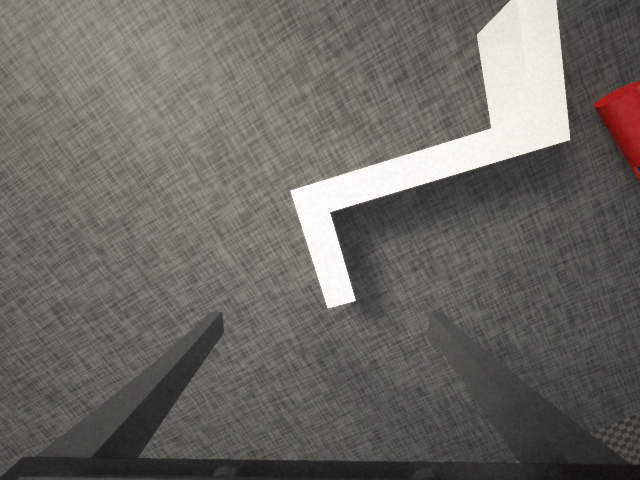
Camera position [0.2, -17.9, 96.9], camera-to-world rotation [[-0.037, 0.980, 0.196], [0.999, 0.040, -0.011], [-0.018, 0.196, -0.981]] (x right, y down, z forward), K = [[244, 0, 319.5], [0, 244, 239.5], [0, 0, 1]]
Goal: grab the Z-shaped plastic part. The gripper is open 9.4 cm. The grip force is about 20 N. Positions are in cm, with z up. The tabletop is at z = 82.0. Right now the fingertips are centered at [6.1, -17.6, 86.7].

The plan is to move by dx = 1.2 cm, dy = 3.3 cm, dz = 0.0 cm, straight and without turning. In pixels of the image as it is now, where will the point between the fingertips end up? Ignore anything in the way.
[394, 349]

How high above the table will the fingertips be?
4.7 cm

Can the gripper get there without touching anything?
Yes

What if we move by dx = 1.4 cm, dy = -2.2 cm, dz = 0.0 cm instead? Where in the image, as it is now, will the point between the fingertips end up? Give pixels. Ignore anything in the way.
[276, 347]

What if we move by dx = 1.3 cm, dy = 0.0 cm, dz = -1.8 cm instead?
[324, 326]

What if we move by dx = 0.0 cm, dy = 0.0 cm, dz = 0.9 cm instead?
[325, 333]

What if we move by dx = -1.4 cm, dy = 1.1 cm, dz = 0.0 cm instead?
[350, 293]

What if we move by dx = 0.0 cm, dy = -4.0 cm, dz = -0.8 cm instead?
[243, 310]

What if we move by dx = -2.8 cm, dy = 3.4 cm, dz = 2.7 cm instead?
[432, 289]

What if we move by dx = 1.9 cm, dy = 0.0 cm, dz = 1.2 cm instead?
[323, 378]
